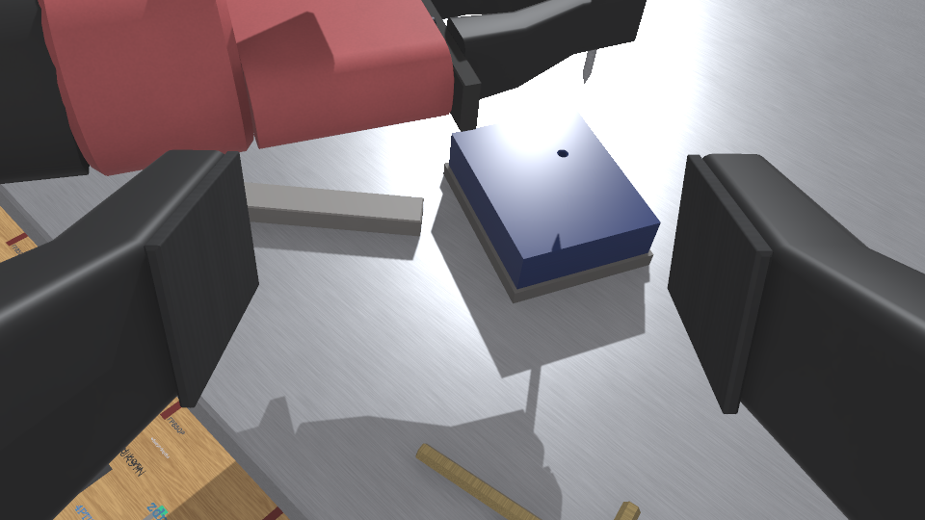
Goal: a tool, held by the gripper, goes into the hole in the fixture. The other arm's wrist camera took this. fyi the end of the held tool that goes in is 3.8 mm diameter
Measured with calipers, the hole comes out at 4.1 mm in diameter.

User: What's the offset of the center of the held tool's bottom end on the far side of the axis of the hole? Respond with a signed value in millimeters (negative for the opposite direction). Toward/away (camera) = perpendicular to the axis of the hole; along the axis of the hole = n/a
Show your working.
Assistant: Tip at [584, 83], hole at [562, 153]
Gap along the axis ≈ 36.8 mm
Pushed straight in, it lands at [568, 149]
Its miss has a component of 5.2 px farther from the camera
Scale that way ≈ 1.43 px/mm
Offset = 5.2 / 1.43 = 3.6 mm
Answer: 3.6

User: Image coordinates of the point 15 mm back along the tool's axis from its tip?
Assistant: [591, 53]

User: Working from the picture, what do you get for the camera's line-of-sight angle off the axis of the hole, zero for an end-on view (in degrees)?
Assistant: 49°

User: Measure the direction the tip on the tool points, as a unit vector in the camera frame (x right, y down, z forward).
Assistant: [-0.08, 0.64, 0.77]

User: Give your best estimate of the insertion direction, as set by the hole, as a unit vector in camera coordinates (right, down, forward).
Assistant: [-0.08, 0.64, 0.77]

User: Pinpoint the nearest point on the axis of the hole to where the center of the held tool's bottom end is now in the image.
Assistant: [578, 87]

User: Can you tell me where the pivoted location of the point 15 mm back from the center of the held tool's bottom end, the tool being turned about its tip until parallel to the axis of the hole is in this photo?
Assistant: [591, 53]
